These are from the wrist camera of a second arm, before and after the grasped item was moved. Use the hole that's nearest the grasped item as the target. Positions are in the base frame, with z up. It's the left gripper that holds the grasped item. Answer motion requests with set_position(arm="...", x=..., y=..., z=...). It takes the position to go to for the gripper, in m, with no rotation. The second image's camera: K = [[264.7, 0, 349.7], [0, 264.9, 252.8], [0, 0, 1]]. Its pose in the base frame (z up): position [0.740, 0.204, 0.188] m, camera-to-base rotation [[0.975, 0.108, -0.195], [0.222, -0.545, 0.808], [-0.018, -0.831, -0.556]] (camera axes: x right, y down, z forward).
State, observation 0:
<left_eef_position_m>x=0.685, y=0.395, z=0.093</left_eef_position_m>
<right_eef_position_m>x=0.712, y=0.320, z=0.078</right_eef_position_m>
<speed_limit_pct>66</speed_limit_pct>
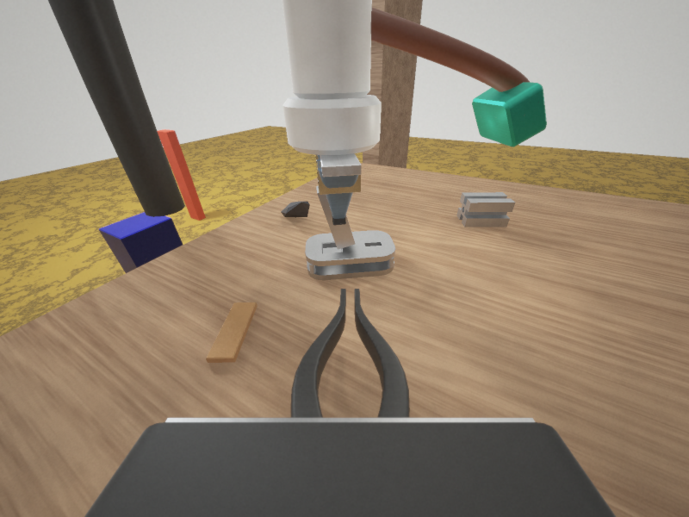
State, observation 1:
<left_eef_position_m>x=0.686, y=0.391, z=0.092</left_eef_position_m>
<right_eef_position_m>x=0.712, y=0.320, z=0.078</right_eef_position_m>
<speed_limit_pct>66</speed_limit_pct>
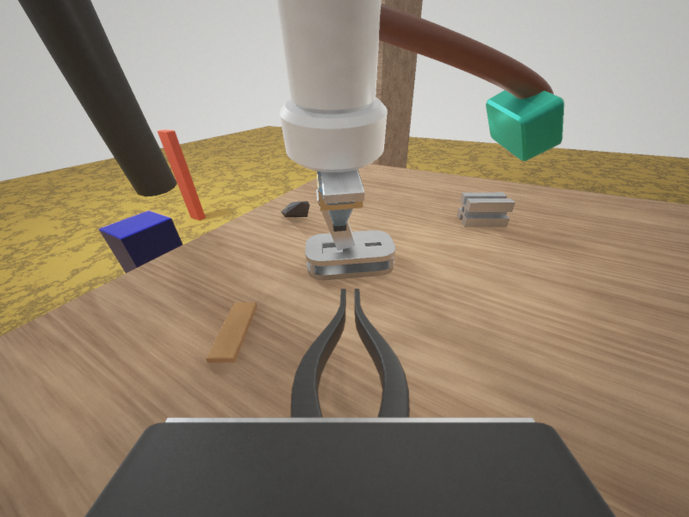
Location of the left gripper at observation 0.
x=0.685, y=0.395, z=0.093

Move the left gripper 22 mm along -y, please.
set_position(arm="left", x=0.686, y=0.369, z=0.092)
